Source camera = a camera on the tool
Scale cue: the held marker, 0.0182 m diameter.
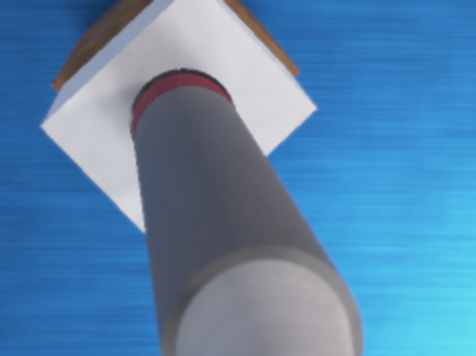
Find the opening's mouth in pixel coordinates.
(183, 121)
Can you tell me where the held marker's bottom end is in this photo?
(183, 124)
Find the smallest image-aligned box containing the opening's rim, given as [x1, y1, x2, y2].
[129, 68, 237, 174]
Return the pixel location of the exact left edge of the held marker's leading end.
(137, 125)
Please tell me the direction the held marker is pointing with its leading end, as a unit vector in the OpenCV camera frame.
[-0.13, -0.05, 0.99]
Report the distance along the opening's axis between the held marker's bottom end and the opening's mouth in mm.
Can't tell exactly from nearly end-on: about 0 to 7 mm. A look from the side would settle it.
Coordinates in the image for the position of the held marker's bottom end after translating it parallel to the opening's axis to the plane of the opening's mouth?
(183, 121)
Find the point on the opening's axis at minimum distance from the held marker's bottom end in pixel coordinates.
(183, 124)
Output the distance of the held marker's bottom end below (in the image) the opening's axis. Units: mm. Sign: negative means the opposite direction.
0
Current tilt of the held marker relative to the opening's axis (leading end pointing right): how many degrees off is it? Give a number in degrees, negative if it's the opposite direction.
-3.6
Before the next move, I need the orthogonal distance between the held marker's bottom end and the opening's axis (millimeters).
0
